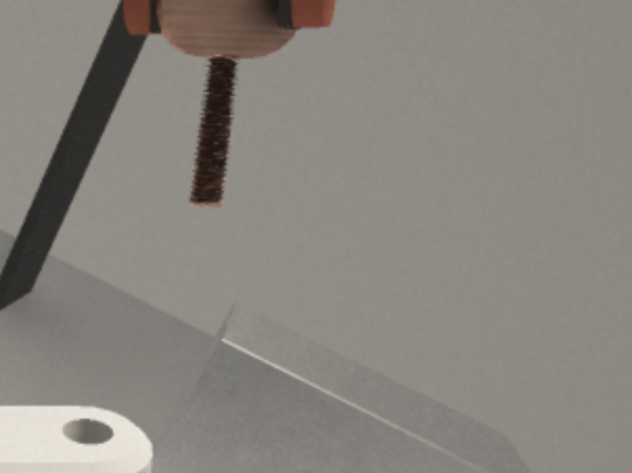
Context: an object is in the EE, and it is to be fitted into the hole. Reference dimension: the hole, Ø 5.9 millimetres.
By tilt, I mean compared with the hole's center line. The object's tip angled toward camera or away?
toward
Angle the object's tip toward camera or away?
away
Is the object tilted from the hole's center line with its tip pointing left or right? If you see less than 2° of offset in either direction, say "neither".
neither
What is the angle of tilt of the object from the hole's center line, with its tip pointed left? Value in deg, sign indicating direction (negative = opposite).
1
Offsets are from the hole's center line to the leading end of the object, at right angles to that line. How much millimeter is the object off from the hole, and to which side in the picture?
12.0 mm to the right
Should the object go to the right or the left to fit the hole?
It should go to the left.
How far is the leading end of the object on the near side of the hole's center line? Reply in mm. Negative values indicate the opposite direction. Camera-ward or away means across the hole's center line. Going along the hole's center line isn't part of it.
-41.4
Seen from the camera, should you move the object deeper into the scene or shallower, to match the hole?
Shallower
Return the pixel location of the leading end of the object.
[205, 203]
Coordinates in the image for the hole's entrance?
[87, 431]
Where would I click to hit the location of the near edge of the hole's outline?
[85, 444]
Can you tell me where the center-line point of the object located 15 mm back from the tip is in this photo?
[218, 98]
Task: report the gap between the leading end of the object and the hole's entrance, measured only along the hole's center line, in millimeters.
16.8
